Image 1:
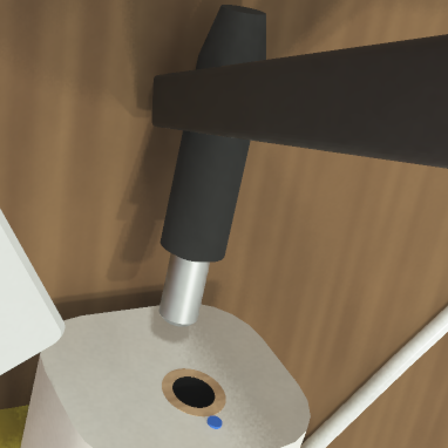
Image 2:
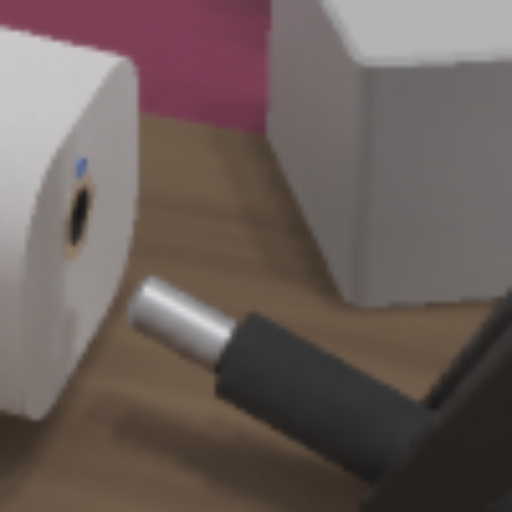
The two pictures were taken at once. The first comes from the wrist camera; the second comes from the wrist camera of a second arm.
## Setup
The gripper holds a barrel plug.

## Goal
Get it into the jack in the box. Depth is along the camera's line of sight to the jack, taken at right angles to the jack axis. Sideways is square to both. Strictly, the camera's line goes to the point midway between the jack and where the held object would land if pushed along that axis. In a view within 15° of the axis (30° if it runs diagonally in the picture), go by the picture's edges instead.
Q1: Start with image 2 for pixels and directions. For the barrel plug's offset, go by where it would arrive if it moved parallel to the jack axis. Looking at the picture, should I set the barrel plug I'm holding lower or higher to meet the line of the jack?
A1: higher

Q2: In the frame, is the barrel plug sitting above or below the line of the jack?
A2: Below

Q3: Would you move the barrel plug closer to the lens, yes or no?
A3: Yes

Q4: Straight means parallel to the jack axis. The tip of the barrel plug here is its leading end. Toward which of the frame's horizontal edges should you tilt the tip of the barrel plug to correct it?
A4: Toward the bottom edge
